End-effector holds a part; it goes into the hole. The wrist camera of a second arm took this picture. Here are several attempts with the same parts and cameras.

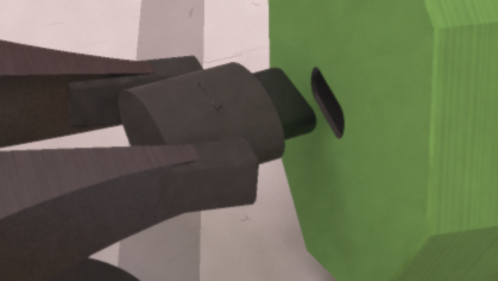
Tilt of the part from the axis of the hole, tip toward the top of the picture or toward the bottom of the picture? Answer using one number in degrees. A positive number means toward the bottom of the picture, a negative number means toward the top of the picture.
-7.8

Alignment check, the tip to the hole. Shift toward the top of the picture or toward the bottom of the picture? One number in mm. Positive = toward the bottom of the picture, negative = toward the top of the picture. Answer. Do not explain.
1

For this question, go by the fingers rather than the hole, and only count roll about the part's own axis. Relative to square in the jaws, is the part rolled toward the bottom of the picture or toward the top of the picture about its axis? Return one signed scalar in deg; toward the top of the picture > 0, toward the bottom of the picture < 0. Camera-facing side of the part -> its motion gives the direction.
-15.9

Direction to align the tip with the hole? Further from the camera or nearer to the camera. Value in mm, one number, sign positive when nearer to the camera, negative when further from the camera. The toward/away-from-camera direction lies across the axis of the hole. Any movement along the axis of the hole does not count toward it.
6

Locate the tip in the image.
[294, 98]

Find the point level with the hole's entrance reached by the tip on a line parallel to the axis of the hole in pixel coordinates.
[315, 96]

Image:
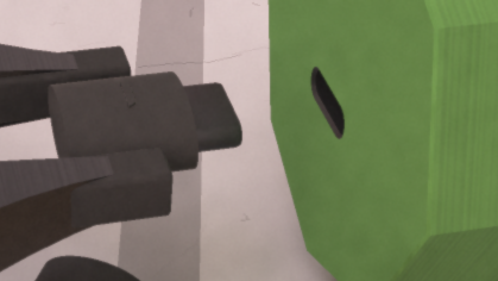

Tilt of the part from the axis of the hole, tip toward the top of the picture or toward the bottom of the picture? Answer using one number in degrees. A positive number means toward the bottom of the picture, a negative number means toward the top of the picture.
0.0

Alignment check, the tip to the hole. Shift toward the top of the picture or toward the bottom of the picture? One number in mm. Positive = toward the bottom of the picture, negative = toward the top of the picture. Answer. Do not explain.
0

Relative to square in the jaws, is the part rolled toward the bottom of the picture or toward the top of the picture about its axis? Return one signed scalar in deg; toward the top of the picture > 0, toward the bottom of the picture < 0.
0.0

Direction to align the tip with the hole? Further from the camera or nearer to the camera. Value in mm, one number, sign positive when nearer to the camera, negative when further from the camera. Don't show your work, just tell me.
0

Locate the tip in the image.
[230, 113]

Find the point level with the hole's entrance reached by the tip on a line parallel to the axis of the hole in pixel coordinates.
[327, 102]

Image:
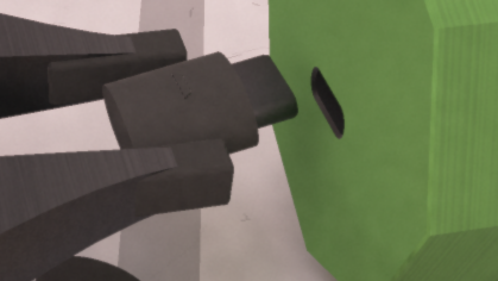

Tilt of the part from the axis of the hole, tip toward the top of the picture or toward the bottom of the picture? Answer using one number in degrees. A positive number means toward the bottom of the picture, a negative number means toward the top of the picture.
-9.5

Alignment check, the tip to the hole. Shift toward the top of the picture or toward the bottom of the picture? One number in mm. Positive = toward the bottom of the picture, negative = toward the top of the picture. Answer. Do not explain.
4

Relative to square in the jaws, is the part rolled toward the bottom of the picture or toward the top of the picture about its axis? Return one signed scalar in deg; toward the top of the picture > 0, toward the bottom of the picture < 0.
0.3

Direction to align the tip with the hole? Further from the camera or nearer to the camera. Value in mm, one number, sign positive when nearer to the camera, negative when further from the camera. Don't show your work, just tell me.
3

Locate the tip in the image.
[281, 84]

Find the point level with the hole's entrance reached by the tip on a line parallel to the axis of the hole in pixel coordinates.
[319, 80]

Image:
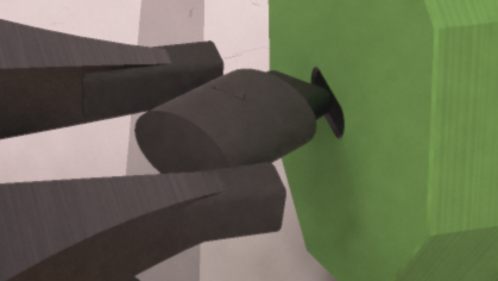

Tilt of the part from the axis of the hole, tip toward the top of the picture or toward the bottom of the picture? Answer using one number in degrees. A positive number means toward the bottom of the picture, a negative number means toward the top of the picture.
-14.8

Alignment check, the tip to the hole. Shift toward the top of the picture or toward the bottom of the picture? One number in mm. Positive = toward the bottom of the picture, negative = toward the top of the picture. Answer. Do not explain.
3

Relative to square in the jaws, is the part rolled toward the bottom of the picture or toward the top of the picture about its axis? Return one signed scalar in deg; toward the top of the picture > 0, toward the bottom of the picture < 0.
11.3

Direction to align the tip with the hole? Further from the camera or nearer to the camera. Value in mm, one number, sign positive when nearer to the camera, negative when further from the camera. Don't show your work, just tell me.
3

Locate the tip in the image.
[298, 91]

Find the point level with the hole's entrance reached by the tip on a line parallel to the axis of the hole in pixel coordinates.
[320, 88]

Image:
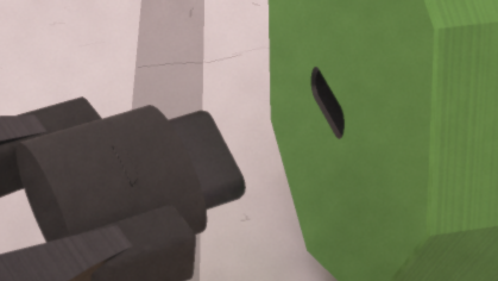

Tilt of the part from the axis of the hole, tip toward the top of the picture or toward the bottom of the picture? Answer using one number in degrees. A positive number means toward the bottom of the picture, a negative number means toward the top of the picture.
-9.0

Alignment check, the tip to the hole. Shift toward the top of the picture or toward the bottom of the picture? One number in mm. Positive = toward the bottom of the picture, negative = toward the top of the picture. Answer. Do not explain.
-6

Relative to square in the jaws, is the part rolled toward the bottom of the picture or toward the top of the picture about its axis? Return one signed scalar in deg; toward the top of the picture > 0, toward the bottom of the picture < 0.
-23.3

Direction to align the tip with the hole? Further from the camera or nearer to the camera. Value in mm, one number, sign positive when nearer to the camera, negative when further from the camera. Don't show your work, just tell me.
-22

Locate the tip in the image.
[223, 153]

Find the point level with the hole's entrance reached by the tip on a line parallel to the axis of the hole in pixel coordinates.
[379, 133]

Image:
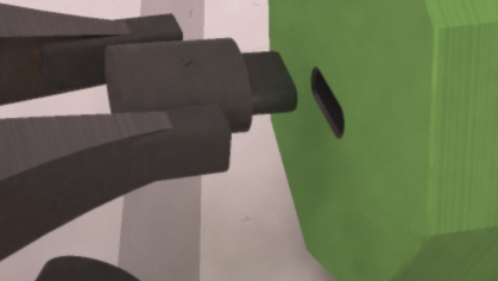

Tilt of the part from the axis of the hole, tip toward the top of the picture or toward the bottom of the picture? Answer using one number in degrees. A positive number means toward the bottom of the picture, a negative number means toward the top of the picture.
2.4

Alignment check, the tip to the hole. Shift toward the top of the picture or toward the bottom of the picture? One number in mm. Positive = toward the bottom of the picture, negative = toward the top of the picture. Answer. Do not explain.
5

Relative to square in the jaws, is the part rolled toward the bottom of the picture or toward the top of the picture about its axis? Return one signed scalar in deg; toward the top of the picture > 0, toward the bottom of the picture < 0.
0.0

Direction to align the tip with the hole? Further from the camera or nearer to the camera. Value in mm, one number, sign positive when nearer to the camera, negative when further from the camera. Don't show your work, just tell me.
-2

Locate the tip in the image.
[285, 80]

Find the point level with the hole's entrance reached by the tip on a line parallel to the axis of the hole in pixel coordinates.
[328, 75]

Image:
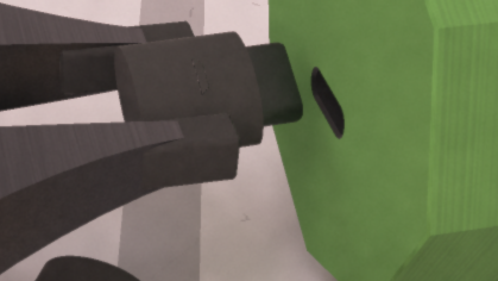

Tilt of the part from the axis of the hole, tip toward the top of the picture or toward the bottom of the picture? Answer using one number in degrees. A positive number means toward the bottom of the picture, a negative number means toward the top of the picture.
-1.5

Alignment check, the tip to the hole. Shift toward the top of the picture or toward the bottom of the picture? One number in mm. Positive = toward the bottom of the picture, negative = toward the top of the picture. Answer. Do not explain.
5

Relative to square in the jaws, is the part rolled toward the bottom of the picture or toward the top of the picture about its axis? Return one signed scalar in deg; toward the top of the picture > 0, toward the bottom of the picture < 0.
-25.2

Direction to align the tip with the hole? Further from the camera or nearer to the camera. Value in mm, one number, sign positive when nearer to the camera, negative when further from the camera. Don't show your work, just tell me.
6

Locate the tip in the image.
[290, 81]

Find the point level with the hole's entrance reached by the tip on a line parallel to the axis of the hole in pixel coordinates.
[313, 78]

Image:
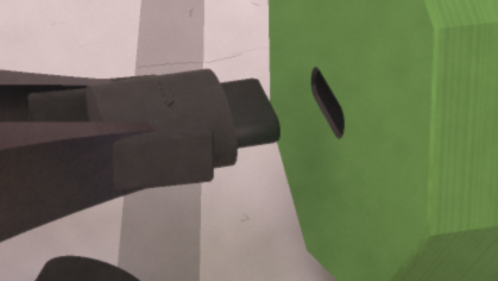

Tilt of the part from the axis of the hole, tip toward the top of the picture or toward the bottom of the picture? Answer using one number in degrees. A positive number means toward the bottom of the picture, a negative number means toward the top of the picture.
-1.5

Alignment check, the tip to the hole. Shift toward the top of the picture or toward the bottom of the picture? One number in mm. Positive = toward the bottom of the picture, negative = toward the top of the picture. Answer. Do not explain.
0

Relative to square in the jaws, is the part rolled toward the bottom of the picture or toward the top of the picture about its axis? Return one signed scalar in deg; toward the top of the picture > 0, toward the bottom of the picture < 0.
-20.8

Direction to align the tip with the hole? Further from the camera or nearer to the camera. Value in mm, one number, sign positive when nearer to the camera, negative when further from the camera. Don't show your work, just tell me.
0

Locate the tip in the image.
[267, 109]

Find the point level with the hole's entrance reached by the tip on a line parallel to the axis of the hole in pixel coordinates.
[327, 102]
